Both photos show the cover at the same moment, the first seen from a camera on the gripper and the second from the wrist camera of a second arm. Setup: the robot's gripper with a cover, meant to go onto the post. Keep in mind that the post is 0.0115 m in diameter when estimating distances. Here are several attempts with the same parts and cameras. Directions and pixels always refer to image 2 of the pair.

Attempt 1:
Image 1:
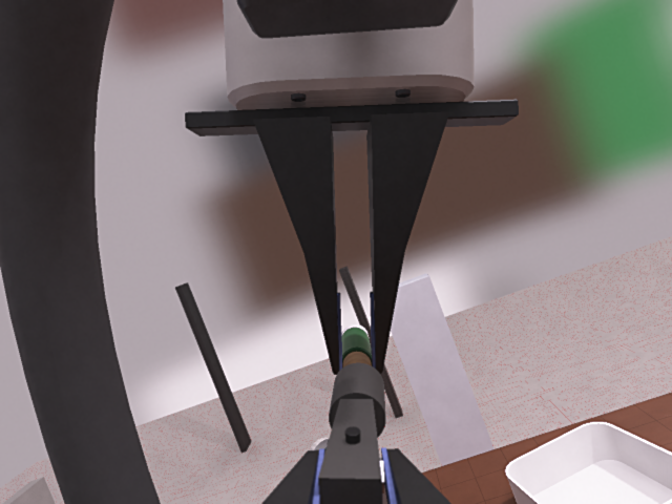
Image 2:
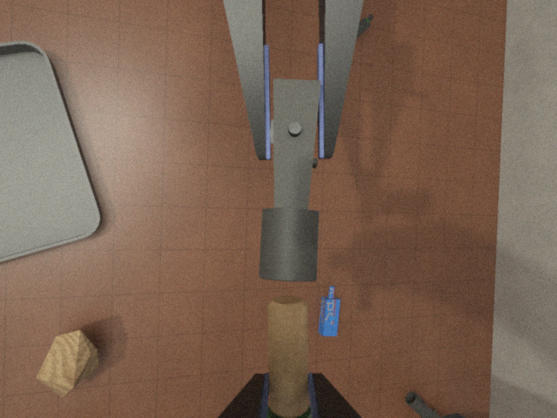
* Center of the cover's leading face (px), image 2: (287, 278)
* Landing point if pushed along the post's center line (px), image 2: (288, 304)

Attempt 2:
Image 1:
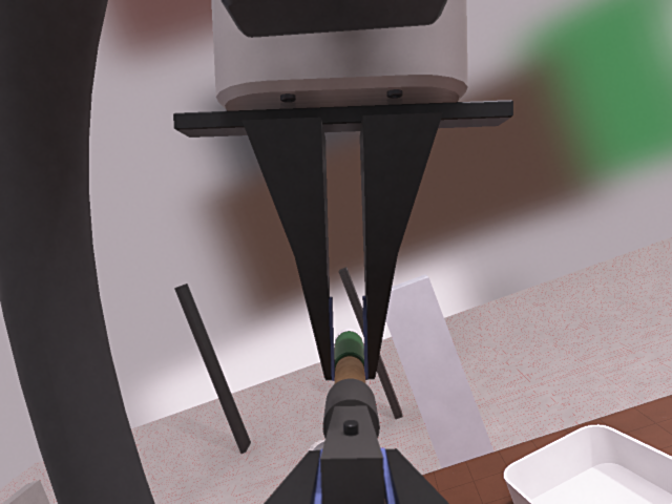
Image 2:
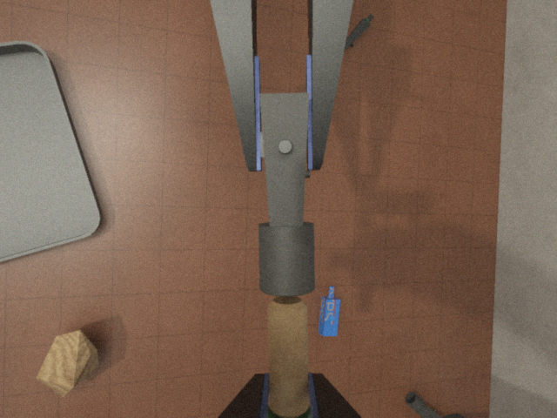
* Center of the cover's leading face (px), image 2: (287, 288)
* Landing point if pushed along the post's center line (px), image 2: (287, 299)

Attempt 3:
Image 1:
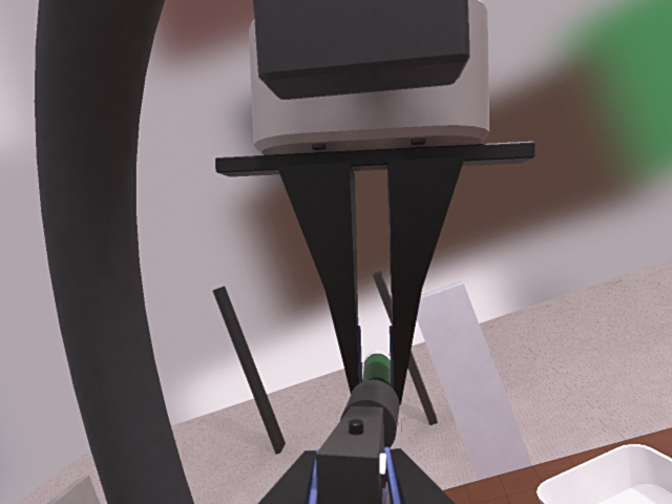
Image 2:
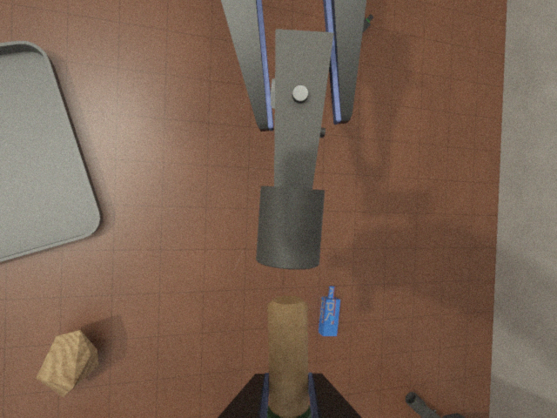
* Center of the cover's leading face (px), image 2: (287, 262)
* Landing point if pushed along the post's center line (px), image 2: (288, 315)
